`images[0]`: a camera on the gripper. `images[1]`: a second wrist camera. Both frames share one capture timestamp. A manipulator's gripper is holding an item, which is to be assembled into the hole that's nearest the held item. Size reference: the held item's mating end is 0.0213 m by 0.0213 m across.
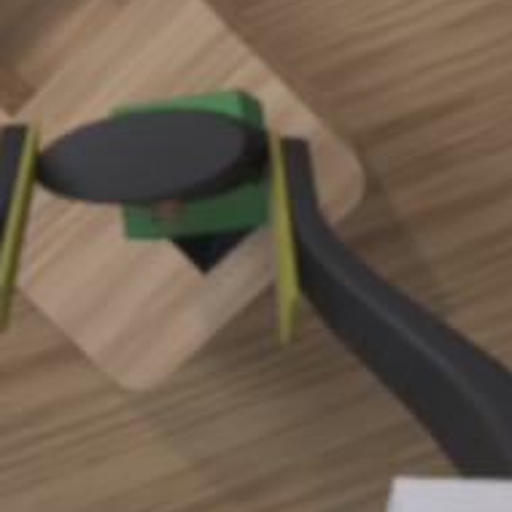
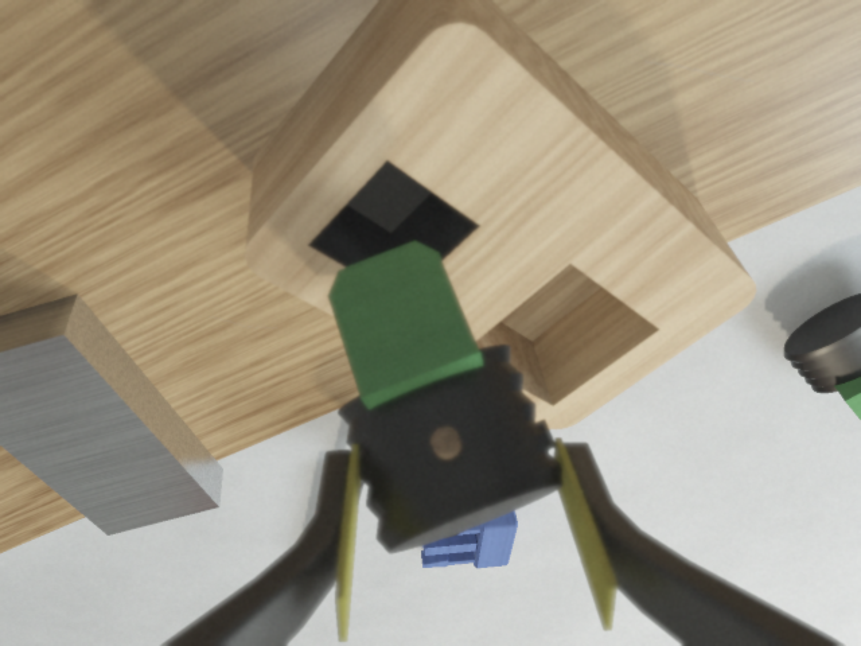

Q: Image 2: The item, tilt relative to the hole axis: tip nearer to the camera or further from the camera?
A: Nearer

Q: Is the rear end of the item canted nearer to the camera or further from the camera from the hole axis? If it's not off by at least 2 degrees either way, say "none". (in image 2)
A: Further

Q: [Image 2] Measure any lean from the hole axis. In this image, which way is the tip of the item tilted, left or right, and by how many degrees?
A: Left, 11 degrees

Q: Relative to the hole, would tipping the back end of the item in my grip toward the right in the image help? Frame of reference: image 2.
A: No

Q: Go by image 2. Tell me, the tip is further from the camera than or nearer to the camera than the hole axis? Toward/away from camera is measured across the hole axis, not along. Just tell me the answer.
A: Further

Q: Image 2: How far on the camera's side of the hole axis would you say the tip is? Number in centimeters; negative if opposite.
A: -0.5

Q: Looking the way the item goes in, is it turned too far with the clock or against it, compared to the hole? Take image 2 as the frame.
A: With it

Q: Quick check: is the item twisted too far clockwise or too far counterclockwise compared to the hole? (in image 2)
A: clockwise

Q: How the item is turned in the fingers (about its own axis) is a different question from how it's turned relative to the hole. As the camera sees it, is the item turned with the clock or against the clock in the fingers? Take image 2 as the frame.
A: against

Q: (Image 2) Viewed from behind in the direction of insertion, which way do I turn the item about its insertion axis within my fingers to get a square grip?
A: Clockwise
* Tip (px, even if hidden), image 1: x=219, y=171
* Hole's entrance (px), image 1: x=205, y=188
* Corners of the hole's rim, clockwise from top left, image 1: x=114, y=186, x=206, y=98, x=297, y=191, x=204, y=276
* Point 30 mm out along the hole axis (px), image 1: x=195, y=243
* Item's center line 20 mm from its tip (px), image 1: x=191, y=166
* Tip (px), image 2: x=385, y=274
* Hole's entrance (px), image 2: x=394, y=235
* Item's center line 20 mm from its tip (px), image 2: x=418, y=363
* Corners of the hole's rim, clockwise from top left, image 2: x=387, y=159, x=480, y=225, x=401, y=299, x=307, y=245
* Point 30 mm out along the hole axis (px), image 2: x=411, y=344
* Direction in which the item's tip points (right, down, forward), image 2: [-0.33, -0.84, 0.43]
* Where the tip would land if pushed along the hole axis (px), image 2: x=382, y=256
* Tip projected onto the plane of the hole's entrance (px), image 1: x=221, y=163

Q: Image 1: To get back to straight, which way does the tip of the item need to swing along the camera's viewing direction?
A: Toward the camera

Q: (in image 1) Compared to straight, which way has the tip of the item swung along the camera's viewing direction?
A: Away from the camera
